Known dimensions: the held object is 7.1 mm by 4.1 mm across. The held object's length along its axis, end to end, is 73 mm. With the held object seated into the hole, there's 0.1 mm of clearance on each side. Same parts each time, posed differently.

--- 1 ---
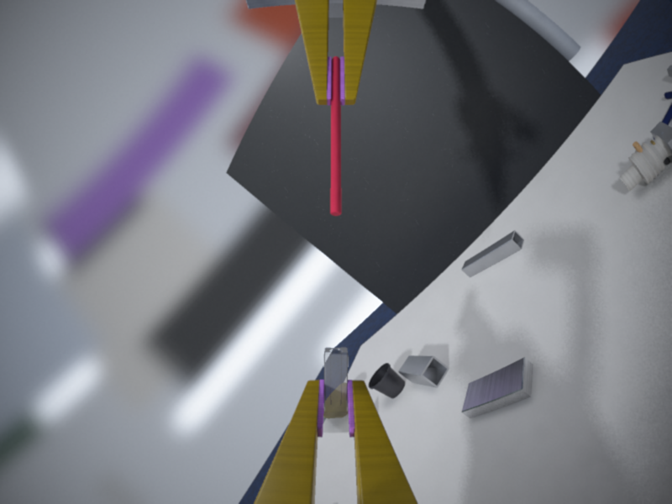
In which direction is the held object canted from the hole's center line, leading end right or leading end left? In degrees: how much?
0 deg
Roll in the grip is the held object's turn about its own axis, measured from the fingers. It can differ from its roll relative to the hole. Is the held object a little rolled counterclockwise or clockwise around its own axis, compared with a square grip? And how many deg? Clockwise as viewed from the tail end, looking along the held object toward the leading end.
0 deg
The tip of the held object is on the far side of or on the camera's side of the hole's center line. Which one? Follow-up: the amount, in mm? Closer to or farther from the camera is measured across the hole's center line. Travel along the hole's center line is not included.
0 mm
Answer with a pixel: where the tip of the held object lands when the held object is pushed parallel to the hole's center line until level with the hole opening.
x=336, y=351
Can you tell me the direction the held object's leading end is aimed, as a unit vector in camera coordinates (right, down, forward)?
[0.00, 1.00, -0.07]

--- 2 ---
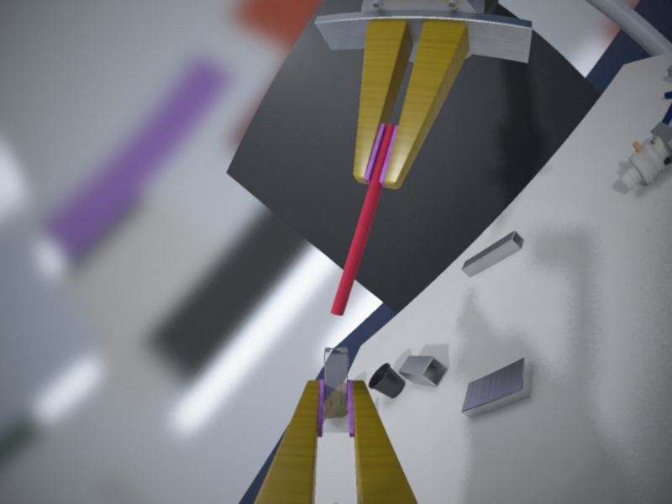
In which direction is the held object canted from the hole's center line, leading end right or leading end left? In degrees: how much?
17 deg left
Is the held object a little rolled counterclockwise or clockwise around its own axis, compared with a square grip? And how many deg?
3 deg clockwise
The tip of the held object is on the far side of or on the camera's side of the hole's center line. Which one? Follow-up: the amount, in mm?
9 mm to the camera's side
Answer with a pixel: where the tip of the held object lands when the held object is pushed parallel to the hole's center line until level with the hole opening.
x=336, y=356
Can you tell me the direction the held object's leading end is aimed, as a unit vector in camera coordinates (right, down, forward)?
[-0.30, 0.95, -0.06]

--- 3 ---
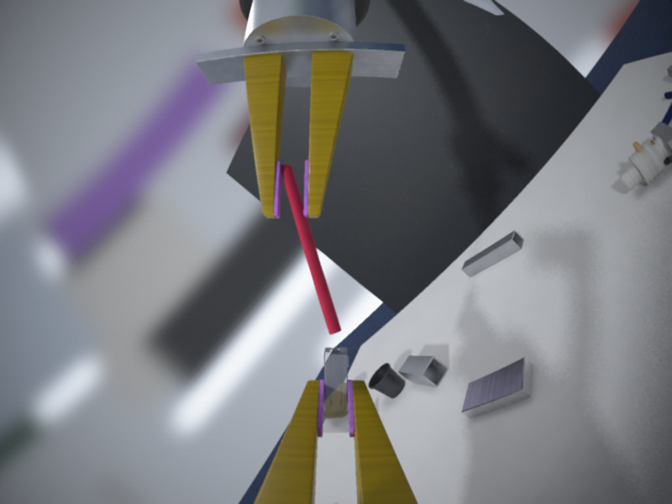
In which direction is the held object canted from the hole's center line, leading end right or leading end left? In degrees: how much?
17 deg right
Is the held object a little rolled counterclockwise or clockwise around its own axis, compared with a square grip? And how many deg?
30 deg clockwise
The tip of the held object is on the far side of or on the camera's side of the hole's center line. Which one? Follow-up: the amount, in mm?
3 mm to the far side
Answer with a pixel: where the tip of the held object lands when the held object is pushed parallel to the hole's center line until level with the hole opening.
x=335, y=349
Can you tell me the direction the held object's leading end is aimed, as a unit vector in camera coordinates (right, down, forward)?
[0.30, 0.94, -0.17]

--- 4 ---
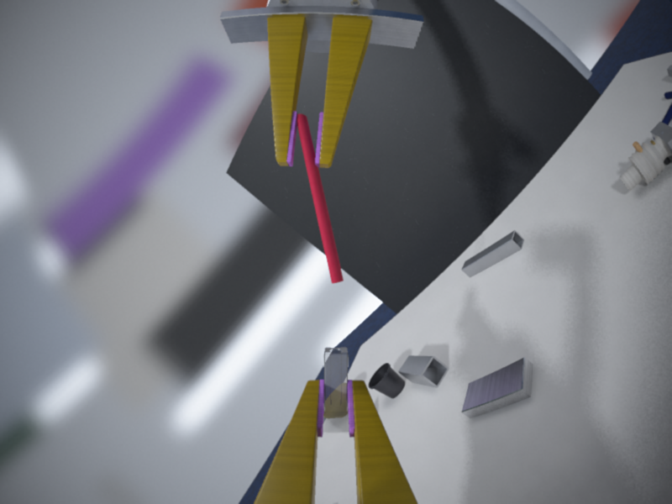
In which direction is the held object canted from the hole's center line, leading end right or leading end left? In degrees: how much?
13 deg right
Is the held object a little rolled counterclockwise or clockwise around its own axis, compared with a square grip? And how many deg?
26 deg clockwise
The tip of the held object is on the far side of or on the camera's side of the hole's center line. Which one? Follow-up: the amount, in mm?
4 mm to the far side
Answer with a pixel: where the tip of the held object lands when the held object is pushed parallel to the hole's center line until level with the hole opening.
x=337, y=348
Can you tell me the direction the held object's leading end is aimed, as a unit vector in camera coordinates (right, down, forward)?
[0.22, 0.97, -0.07]

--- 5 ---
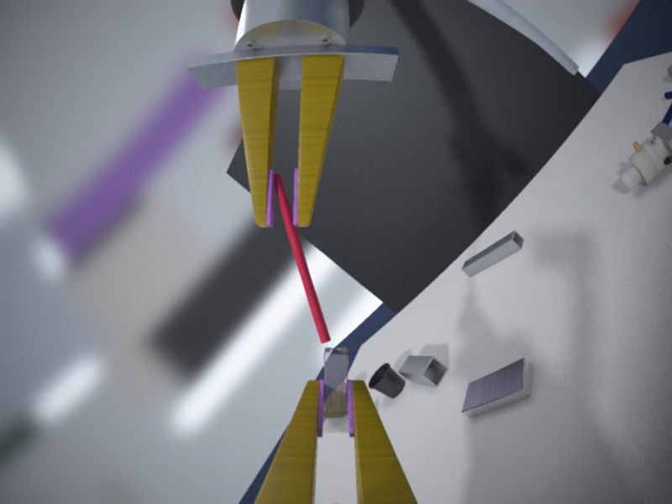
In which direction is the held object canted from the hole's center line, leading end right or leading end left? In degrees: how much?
18 deg right
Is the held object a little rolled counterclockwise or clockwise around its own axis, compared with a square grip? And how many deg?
1 deg clockwise
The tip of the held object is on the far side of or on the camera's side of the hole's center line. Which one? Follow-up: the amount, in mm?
1 mm to the far side
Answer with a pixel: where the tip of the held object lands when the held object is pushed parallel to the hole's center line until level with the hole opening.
x=326, y=350
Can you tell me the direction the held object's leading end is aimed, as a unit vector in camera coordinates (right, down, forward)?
[0.31, 0.93, -0.21]

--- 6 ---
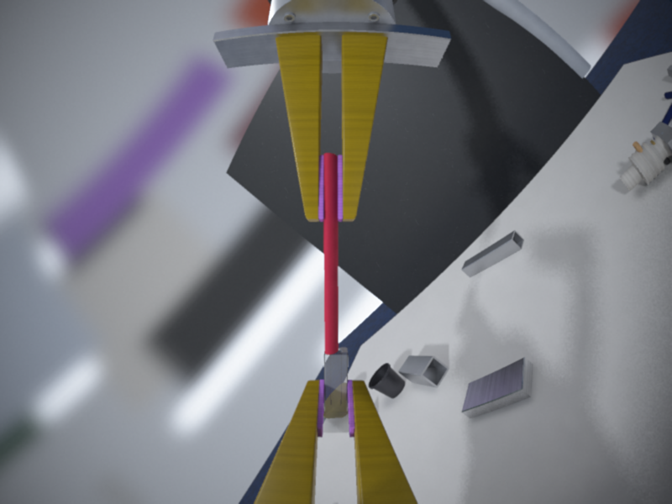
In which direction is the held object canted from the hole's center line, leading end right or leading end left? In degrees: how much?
0 deg
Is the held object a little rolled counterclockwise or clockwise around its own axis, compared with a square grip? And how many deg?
31 deg clockwise
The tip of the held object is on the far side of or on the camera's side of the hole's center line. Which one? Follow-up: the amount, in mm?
3 mm to the camera's side
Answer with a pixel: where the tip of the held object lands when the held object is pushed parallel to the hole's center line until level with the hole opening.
x=331, y=353
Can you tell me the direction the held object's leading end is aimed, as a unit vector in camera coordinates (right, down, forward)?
[0.00, 1.00, 0.02]

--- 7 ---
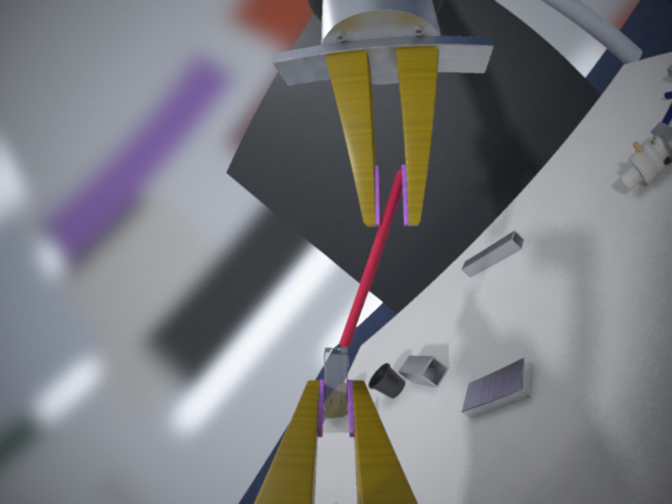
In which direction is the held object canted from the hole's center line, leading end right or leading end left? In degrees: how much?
20 deg left
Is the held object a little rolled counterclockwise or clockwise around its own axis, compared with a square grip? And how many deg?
2 deg counterclockwise
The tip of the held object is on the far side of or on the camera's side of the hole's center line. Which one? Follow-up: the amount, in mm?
3 mm to the camera's side
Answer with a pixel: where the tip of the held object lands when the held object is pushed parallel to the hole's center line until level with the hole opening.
x=343, y=352
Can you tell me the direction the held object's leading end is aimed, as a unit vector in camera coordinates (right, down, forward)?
[-0.34, 0.93, -0.17]
